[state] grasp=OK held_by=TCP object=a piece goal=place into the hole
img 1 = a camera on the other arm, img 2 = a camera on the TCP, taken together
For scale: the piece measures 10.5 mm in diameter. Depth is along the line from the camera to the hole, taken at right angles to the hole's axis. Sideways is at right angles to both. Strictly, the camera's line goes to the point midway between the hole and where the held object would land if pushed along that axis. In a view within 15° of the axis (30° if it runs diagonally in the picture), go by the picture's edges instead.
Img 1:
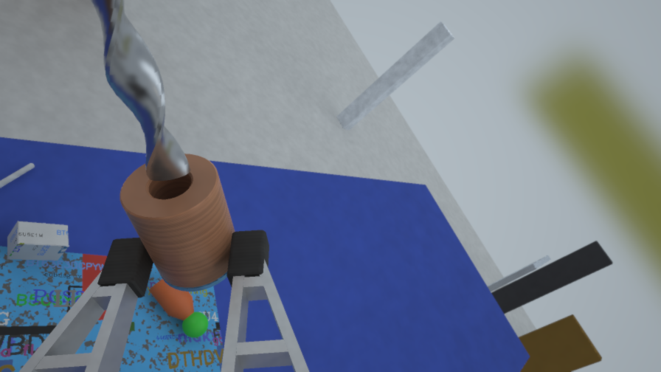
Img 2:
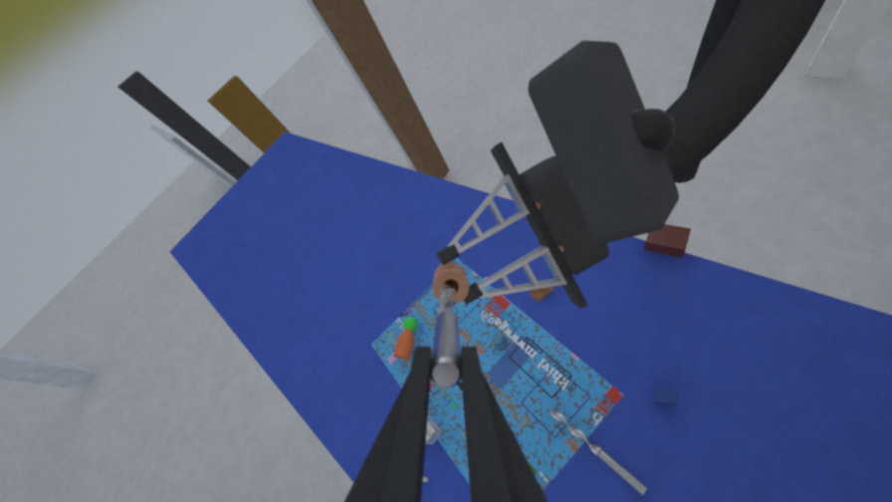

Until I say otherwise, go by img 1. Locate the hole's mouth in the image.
[169, 183]
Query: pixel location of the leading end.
[169, 173]
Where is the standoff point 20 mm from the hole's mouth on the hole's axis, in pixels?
[142, 118]
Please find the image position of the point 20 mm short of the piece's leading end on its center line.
[145, 108]
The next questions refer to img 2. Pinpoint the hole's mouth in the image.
[450, 287]
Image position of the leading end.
[448, 289]
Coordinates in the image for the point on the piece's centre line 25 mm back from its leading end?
[447, 299]
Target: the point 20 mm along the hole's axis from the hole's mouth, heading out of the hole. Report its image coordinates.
[451, 295]
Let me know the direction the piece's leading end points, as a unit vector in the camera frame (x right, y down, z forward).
[0.01, -0.12, 0.99]
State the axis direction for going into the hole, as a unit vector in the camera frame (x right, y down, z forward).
[0.00, -0.14, 0.99]
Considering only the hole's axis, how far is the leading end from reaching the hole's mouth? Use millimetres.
1 mm
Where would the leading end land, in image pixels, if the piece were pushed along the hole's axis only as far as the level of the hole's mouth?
[448, 289]
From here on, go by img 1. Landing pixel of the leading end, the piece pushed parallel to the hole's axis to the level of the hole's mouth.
[171, 177]
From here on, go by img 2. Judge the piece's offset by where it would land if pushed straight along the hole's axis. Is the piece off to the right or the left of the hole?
It's off to the left.
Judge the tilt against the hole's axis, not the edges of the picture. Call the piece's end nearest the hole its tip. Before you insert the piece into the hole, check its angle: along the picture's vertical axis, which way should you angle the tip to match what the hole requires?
Up
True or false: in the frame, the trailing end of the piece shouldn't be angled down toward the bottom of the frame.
False
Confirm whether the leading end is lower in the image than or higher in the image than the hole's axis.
lower
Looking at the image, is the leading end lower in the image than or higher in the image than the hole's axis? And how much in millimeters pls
1 mm lower
